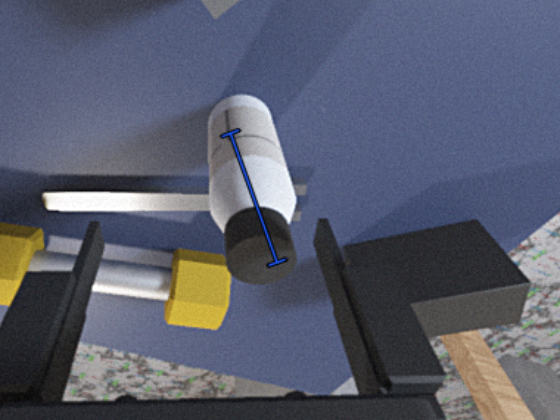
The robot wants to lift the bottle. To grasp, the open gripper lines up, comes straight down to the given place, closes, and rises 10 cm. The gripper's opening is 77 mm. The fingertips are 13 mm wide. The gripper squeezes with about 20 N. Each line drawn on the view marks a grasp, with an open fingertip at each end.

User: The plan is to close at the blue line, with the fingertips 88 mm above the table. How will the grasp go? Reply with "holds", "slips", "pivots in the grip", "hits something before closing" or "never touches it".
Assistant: holds
